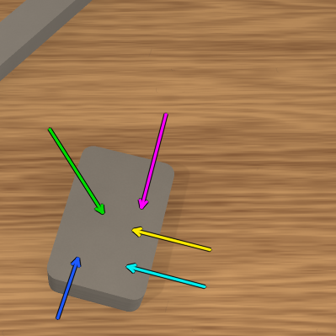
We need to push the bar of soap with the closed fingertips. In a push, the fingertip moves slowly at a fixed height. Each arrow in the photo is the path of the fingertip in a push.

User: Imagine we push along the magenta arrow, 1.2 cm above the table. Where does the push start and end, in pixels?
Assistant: From (165, 114) to (141, 207)

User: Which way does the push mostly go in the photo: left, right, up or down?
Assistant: down

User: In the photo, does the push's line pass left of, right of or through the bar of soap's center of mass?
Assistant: Right of it

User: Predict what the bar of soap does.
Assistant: It slides, and turns clockwise by about 15° (seen from above).
